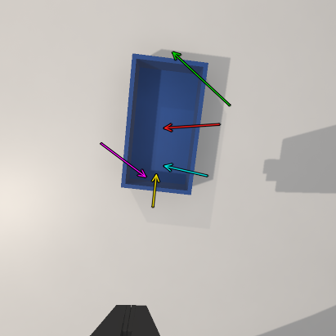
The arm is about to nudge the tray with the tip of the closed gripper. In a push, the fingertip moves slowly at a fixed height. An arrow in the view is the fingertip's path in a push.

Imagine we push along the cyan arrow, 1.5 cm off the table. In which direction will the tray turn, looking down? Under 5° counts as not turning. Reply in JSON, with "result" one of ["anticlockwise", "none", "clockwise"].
{"result": "clockwise"}
